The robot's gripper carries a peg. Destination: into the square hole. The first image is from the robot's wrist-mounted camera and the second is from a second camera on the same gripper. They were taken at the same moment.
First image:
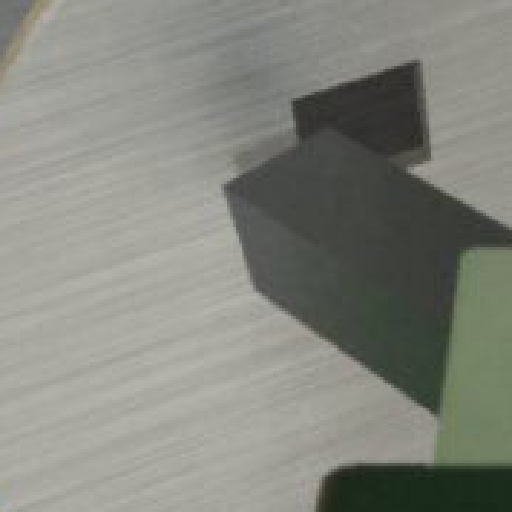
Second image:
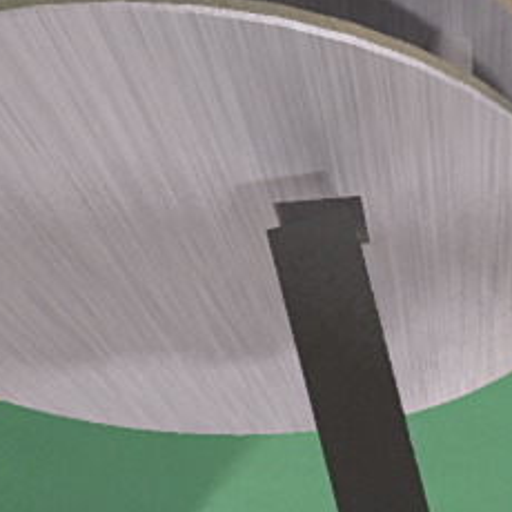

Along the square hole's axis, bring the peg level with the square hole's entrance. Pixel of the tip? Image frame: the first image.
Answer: [266, 162]
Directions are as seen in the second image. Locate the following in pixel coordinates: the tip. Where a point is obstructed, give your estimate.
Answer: [313, 230]
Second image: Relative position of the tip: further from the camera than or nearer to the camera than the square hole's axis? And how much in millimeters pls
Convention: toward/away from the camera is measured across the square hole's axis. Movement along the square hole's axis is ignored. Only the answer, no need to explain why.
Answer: 7.3 mm nearer
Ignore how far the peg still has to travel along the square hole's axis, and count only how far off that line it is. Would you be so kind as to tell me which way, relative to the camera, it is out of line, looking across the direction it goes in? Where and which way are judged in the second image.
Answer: Toward the camera
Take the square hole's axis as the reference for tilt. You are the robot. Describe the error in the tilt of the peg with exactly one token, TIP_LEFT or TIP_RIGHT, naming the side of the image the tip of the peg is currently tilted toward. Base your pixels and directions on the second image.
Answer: TIP_LEFT
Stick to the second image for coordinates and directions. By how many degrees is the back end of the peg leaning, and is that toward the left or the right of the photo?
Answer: 14°, toward the right.
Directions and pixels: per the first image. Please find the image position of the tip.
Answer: [291, 209]
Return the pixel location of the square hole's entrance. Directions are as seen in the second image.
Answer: [323, 223]
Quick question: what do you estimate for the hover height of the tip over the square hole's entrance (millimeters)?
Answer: 5.4
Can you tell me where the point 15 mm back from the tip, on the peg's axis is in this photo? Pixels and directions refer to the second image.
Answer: [348, 368]
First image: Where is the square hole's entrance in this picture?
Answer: [363, 131]
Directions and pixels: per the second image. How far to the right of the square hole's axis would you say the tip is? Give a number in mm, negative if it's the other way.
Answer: -1.1
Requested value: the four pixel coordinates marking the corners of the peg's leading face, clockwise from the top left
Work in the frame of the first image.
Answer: [221, 185], [328, 127], [356, 231], [254, 291]
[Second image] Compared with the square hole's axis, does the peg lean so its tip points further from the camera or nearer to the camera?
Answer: nearer
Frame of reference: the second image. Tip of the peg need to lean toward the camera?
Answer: No
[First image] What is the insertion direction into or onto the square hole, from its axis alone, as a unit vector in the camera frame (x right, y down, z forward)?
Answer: [-0.42, -0.65, 0.64]
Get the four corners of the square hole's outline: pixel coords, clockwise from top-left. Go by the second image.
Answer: [272, 202], [360, 195], [370, 243], [288, 249]
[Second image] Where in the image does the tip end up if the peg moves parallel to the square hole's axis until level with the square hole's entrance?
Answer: [313, 185]
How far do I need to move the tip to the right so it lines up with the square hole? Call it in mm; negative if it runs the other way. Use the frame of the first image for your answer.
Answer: 7.1
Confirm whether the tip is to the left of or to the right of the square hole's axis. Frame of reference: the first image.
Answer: left
